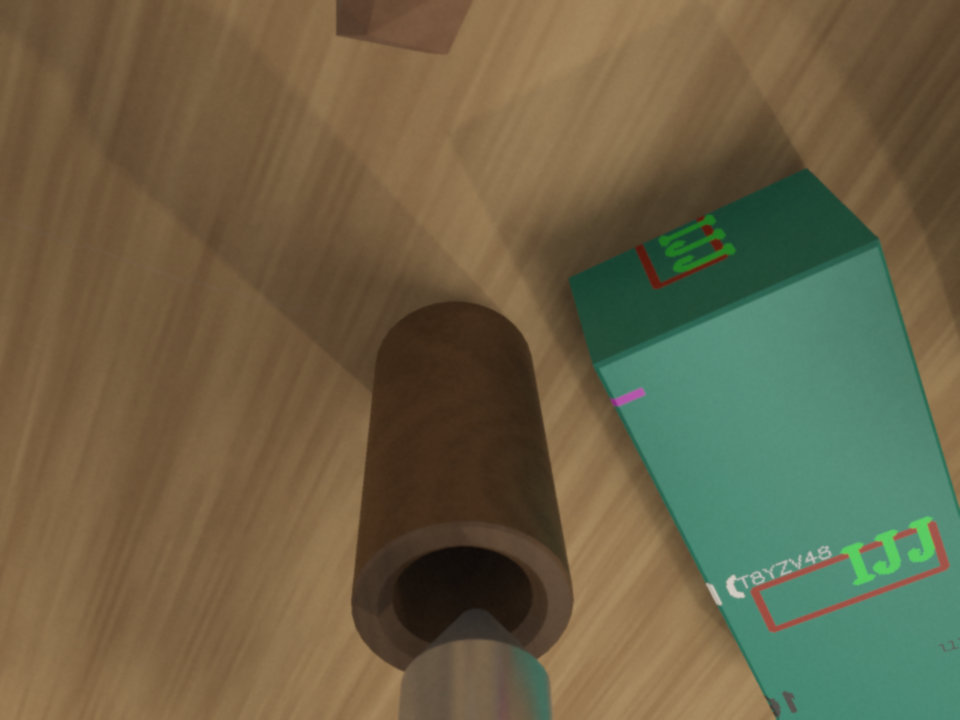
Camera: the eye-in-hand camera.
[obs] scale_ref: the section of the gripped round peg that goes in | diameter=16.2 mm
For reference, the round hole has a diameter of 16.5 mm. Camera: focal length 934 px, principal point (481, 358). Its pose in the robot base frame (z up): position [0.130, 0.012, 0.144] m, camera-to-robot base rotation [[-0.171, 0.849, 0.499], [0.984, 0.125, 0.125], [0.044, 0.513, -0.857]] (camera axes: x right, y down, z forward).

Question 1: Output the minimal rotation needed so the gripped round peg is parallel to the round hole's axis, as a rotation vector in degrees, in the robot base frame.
[-2, -2, 0]
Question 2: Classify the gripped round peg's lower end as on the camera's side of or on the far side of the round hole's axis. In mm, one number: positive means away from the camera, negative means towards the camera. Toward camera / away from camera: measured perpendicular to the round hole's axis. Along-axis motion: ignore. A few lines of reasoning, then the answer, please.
Tip at (476, 619), round hole at (463, 609)
Gap along the axis ≈ 0.3 mm
Pushed straight in, it lands at (476, 618)
Its miss has a component of 9.5 px away from the camera
Scale that way ≈ 6.18 px/mm
Offset = 9.5 / 6.18 = 1.5 mm
Final answer: 1.5
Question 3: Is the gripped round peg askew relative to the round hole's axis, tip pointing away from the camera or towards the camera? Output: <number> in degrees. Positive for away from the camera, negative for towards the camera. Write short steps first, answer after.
Tip at (476, 619)
10 mm back along its center line: (475, 692)
If it were straight, that would be at (479, 690)
The difference has a component of 2.1 px away from the camera
At about 6.29 px/mm, that's 2.1 / 6.29 = 0.3 mm
Its tail end leans asin(0.3 / 10) = 2° that way, so its tip points towards the camera
Final answer: -2
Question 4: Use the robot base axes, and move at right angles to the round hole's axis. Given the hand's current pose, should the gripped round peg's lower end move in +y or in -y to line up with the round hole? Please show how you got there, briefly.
Move right ≈ -1.5 mm, along [-0.20, 0.98, 0.00]
Move away from the camera ≈ -1.5 mm, along [0.98, 0.20, 0.00]
y: -1.5 × 0.98 + -1.5 × 0.2 = -1.8 mm
Final answer: -y
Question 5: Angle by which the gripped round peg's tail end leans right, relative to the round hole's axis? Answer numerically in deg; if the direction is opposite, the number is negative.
-3
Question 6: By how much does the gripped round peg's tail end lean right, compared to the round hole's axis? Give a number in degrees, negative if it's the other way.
-3
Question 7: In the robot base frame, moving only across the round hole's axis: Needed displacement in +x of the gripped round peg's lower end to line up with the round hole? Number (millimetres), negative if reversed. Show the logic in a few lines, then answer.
Move right ≈ -1.5 mm, along [-0.20, 0.98, 0.00]
Move away from the camera ≈ -1.5 mm, along [0.98, 0.20, 0.00]
x: -1.5 × -0.2 + -1.5 × 0.98 = -1.2 mm
Final answer: -1.2
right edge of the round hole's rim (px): (534, 605)
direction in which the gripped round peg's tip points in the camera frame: [0.00, -0.54, 0.84]
